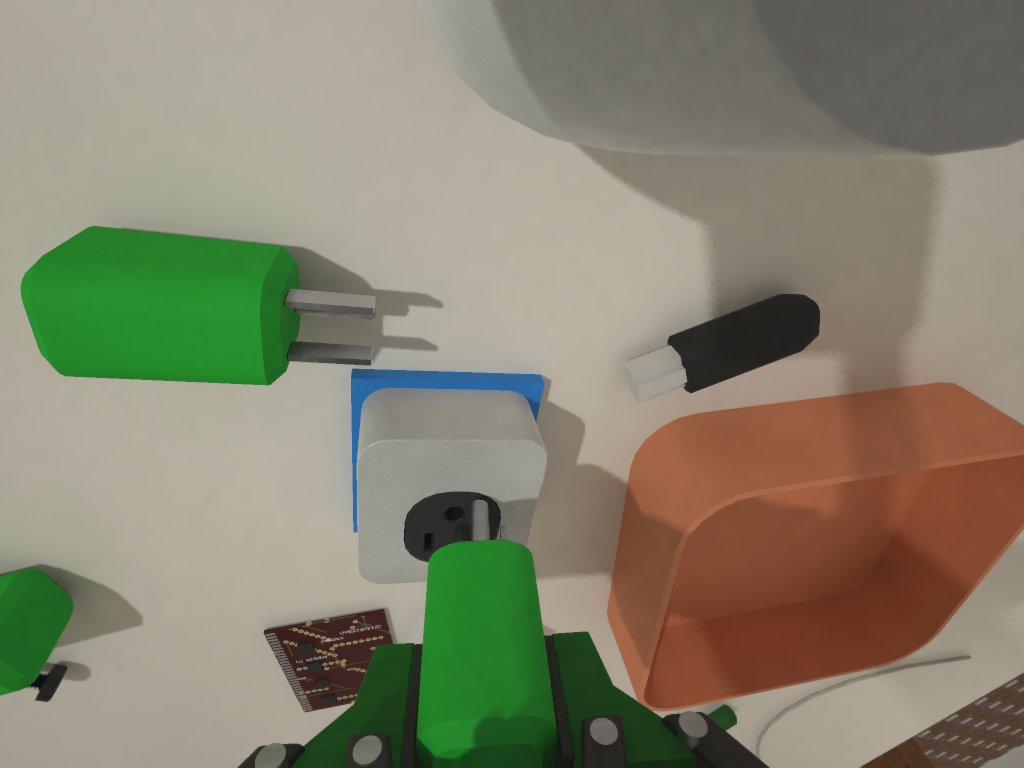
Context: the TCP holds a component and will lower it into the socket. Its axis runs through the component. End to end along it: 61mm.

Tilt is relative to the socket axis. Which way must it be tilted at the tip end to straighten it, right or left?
left

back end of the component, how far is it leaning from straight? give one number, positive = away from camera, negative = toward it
-1.8°

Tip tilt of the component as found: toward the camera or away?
As found, the tip is tilted 1.8° away from the camera.

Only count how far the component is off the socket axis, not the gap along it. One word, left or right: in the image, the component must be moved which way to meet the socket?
left

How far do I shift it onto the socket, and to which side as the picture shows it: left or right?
7.7 mm to the left

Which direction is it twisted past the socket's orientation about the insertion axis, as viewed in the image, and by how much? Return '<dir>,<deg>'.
counterclockwise,8.1

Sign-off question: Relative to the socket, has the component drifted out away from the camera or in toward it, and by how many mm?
In toward the camera, 4.5 mm

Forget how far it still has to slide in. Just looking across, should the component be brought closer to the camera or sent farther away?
farther away
